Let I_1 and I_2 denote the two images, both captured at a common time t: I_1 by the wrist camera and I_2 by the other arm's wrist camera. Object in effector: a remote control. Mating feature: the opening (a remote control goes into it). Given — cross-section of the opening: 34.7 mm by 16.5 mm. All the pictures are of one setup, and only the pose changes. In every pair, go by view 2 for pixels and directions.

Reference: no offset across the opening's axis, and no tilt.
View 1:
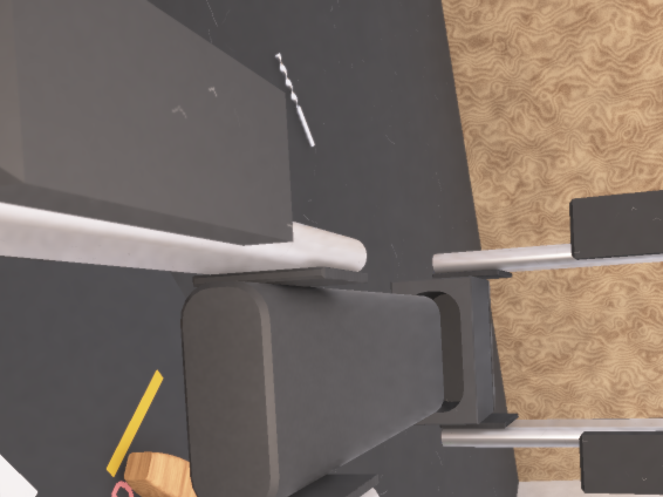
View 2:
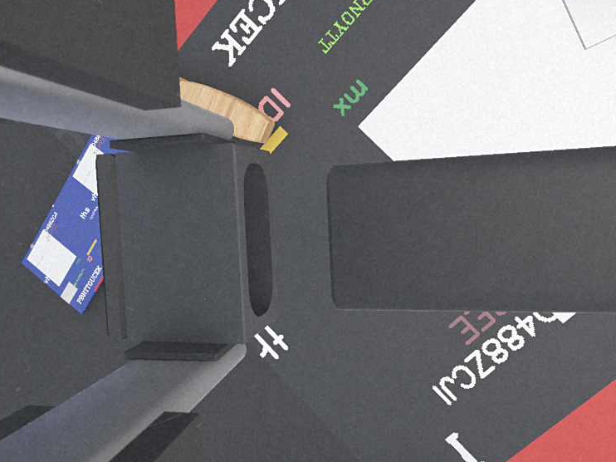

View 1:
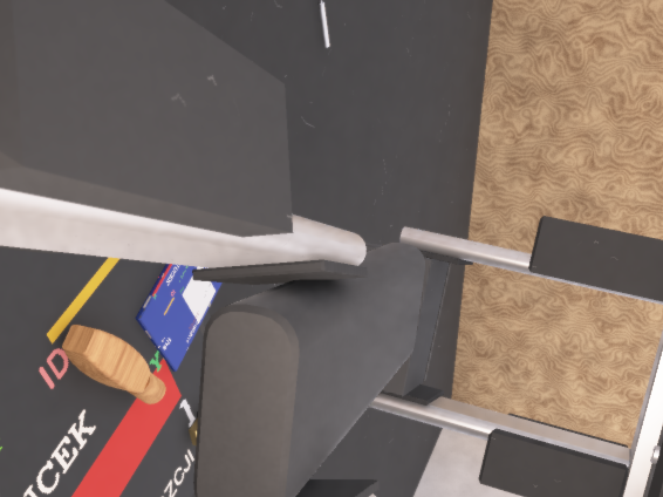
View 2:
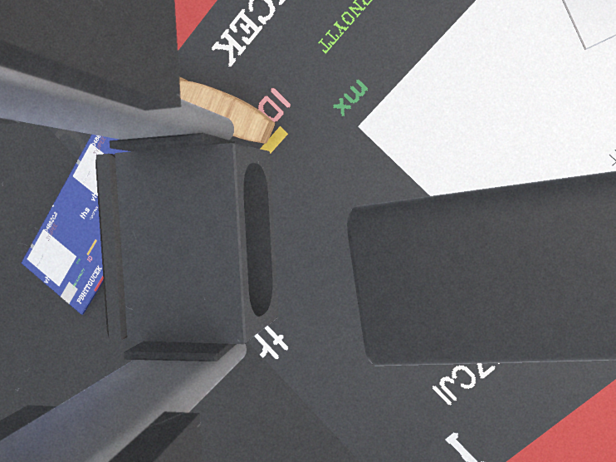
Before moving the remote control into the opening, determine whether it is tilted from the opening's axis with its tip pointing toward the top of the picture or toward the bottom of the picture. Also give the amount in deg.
5 degrees down

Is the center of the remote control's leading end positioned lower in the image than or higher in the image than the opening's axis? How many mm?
10 mm lower

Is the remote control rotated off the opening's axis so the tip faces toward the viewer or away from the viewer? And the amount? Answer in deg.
5 degrees away

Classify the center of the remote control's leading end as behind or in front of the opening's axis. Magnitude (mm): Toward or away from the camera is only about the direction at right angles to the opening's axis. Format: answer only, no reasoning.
9 mm in front

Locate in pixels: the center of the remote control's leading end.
(362, 285)

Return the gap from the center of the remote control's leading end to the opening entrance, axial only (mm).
25
